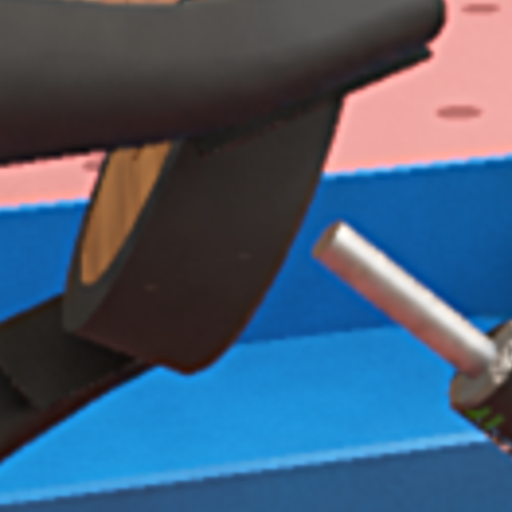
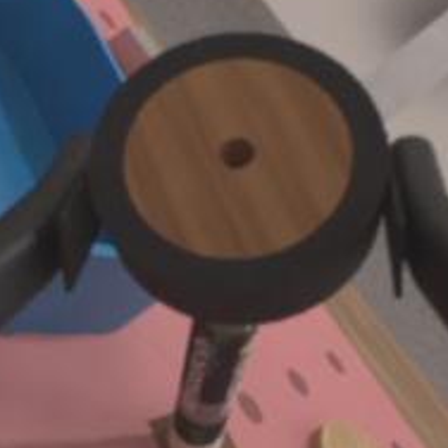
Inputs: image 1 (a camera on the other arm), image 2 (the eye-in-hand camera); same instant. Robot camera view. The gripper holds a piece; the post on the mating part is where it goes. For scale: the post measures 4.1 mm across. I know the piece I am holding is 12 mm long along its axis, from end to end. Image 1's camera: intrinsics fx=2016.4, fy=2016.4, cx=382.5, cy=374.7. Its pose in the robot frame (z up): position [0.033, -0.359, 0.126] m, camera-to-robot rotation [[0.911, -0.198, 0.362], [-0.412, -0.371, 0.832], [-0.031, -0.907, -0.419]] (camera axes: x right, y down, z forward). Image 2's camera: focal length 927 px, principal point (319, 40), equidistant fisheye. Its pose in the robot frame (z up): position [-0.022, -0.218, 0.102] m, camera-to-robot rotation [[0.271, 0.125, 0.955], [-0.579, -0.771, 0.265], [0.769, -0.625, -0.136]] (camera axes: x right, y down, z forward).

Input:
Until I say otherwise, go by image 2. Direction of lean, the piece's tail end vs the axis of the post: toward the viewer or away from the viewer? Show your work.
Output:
Leading end at (243, 197)
10 mm back along its center line: (238, 161)
If it were straight, that would be at (255, 150)
The difference has a component of 12.3 px toward the viewer
At about 6.3 px/mm, that's 12.3 / 6.3 = 2.0 mm
Its tail end leans asin(2.0 / 10) = 12° that way, so its leading end points away from the viewer
So: Toward

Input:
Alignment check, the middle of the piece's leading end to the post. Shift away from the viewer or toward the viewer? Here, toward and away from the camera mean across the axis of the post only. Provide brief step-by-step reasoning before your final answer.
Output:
Image 2: leading end at (243, 197), post at (247, 236)
Image 1: leading end at (265, 190), post at (326, 239)
Let g be the gap along the axis, d the offset away from image 2's camera, and s the offset to the right in image 2
s ≈ -1.8 mm
In image 2 it looks 4.9 mm out along the axis: 0.56 g + 0.83 d + 0.01 s = 4.9
In image 1 it looks 7.1 mm out along the axis: 0.96 g + 0.17 d - 0.21 s = 7.1
Solving: g = 6.8 mm, d = 1.4 mm
So: Toward

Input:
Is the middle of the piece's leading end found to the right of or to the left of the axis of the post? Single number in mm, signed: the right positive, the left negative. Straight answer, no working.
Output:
-1.8

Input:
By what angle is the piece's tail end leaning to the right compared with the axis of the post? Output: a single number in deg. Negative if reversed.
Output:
-10

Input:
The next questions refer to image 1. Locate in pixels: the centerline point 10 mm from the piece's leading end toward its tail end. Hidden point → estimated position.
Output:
(164, 147)

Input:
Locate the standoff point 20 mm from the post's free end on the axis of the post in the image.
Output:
(153, 101)

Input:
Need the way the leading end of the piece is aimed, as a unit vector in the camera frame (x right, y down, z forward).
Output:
[0.88, 0.35, 0.31]

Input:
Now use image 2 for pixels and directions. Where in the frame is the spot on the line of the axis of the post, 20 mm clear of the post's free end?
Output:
(271, 147)

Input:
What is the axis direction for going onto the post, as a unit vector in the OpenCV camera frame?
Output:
[-0.20, 0.70, 0.68]

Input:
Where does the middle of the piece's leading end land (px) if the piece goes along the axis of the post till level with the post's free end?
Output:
(237, 224)

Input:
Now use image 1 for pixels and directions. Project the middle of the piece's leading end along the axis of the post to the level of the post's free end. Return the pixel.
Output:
(321, 234)

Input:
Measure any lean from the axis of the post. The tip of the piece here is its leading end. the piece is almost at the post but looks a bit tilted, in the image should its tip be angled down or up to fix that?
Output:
its tip should be angled down.

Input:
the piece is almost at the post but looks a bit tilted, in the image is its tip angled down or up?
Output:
its tip is angled up.
